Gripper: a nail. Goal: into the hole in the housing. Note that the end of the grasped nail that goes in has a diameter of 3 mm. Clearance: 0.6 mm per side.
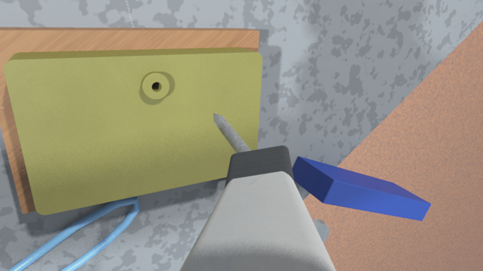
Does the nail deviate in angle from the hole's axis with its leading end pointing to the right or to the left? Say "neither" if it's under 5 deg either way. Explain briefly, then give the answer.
Leading end at (213, 113)
20 mm back along its center line: (242, 149)
If it were straight, that would be at (247, 139)
The difference has a component of 4.8 px to the left
At about 3.96 px/mm, that's 4.8 / 3.96 = 1.2 mm
Its rear end leans asin(1.2 / 20) = 3° that way, so its leading end points to the right
Answer: neither
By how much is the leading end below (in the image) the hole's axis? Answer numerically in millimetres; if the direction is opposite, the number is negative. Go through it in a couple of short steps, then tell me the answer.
Leading end at (213, 113), hole at (156, 86)
Gap along the axis ≈ 55.3 mm
Pushed straight in, it lands at (163, 74)
Its miss has a component of 11.3 px toward the top of the picture
Scale that way ≈ 2.37 px/mm
Offset = 11.3 / 2.37 = 4.8 mm
Answer: -4.8
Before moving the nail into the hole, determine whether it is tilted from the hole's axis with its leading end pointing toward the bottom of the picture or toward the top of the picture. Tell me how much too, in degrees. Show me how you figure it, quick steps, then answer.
Leading end at (213, 113)
20 mm back along its center line: (242, 149)
If it were straight, that would be at (247, 139)
The difference has a component of 10.2 px toward the bottom of the picture
At about 3.97 px/mm, that's 10.2 / 3.97 = 2.6 mm
Its rear end leans asin(2.6 / 20) = 7° that way, so its leading end points toward the top of the picture
Answer: up, 7 deg
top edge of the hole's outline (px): (156, 82)
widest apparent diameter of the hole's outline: 10 px
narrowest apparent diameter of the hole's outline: 10 px
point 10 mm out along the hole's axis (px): (162, 92)
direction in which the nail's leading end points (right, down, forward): [-0.39, -0.47, 0.79]
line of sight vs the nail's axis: 32 deg
